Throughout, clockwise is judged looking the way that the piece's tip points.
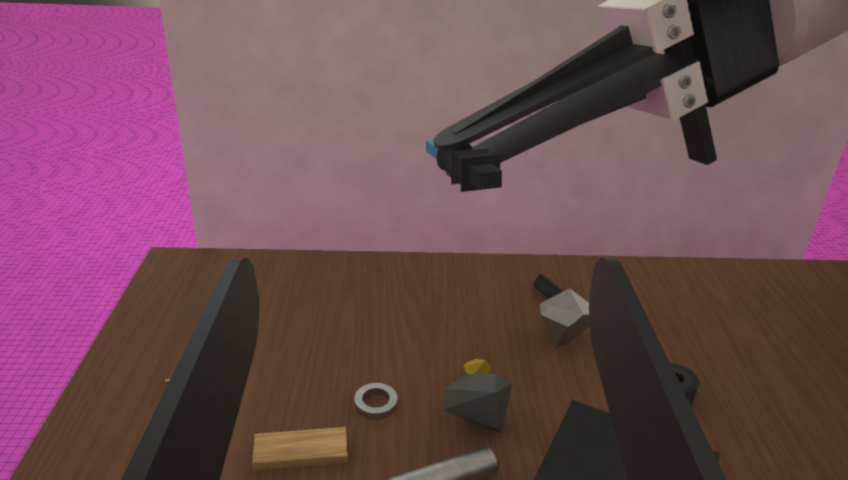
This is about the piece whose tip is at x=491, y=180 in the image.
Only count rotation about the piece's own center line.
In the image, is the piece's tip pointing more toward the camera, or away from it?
toward

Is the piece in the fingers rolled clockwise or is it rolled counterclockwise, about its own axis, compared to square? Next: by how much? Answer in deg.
counterclockwise, 22°
